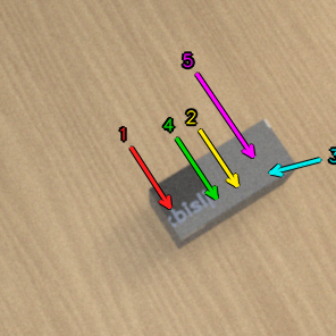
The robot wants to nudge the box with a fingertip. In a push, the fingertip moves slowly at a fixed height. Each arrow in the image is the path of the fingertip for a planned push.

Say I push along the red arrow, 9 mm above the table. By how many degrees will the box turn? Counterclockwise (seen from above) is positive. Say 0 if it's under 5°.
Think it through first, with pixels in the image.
The push goes from [131, 148] to [169, 206].
In the image, it goes mostly down.
The center of mass is at [220, 186].
The push's line passes left of the center of mass.
Pushing down, left of the center of mass, turns it counterclockwise.
Answer: 26
